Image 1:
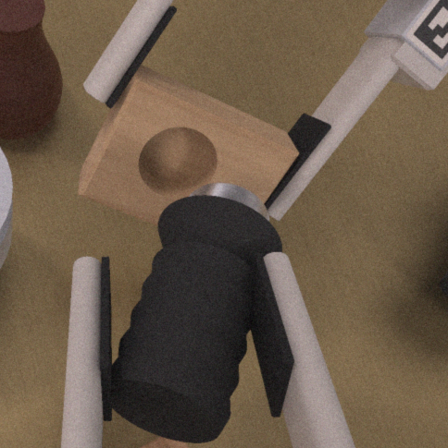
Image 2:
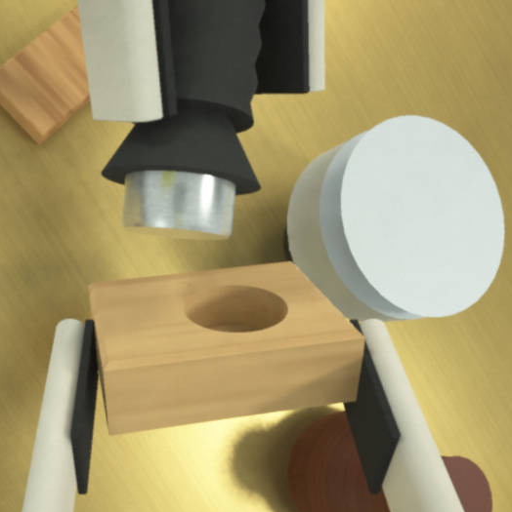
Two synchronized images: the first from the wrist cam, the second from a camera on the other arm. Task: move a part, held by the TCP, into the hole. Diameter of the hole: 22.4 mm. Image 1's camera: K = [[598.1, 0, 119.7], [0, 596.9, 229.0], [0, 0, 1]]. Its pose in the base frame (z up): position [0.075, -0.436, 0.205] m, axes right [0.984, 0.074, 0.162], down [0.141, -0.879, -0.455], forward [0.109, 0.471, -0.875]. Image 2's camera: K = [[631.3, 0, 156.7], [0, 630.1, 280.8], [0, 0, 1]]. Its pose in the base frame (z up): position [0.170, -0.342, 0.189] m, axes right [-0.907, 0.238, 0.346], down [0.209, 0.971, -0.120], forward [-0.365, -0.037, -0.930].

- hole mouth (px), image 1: [177, 163]
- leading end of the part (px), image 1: [227, 212]
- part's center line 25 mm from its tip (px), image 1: [203, 286]
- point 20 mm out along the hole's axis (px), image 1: [185, 199]
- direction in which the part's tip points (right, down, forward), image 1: [0.34, -0.72, 0.60]
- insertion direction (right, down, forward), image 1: [-0.01, -0.55, 0.84]
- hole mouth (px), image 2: [235, 307]
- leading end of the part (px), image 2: [175, 233]
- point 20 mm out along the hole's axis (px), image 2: [236, 219]
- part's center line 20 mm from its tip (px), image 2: [185, 134]
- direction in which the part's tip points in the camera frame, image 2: [-0.10, 1.00, -0.01]
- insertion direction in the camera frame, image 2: [0.04, 0.91, 0.42]
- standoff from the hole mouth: 18 mm
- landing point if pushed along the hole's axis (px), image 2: [178, 314]
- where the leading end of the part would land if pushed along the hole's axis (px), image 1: [217, 178]
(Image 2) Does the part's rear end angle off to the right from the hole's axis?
yes
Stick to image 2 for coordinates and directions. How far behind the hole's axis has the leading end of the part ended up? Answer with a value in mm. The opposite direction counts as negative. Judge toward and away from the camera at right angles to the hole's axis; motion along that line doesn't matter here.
-3
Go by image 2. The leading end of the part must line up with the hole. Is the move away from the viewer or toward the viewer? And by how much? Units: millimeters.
3 mm away
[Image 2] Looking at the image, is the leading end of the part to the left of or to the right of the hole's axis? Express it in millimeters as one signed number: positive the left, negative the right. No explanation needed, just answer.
+12
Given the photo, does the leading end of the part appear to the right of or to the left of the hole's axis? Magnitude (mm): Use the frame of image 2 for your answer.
12 mm left
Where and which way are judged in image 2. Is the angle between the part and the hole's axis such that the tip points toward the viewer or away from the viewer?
toward
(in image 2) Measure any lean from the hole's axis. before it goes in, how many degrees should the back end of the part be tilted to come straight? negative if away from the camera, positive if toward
+26°
